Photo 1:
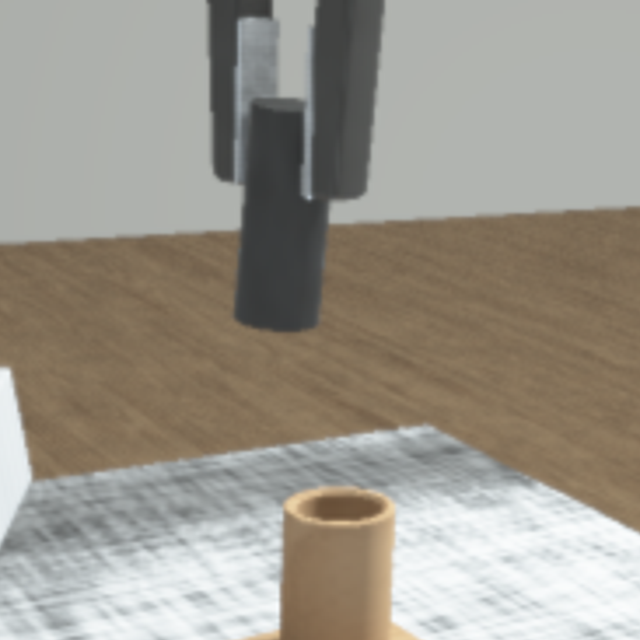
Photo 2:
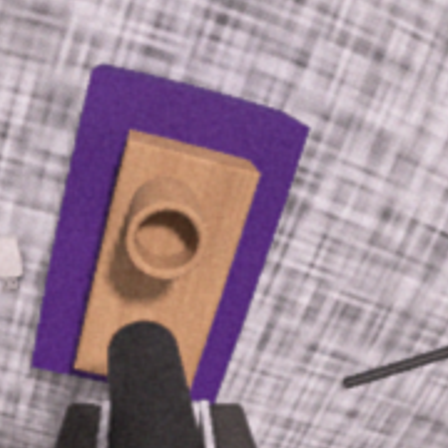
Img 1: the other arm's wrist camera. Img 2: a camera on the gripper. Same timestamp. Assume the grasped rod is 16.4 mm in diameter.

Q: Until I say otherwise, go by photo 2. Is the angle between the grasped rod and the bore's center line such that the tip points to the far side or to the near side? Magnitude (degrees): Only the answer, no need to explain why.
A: 0°
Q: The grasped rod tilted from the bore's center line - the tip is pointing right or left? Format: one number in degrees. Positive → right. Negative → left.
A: -4
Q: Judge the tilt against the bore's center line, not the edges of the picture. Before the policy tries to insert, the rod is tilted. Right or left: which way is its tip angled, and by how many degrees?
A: Left, 4 degrees
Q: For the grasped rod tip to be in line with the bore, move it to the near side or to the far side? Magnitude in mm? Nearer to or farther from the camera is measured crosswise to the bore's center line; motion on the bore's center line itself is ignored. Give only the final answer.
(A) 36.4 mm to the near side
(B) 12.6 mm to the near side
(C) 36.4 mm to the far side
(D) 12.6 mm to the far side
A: B
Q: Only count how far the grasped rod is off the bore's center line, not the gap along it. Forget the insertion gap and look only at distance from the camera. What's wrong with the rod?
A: Too far from the camera.
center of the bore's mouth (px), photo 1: (339, 505)
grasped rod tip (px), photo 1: (276, 319)
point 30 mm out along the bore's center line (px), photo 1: (345, 360)
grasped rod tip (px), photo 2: (142, 352)
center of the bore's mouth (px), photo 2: (166, 241)
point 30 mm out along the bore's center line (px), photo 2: (170, 284)
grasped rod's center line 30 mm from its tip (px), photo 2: (153, 431)
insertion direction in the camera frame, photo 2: [0.00, -0.48, 0.87]
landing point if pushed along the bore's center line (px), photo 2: (144, 284)
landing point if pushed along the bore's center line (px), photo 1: (270, 512)
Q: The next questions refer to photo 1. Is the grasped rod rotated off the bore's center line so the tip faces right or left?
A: left
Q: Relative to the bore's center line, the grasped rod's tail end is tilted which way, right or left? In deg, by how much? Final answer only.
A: right, 3°
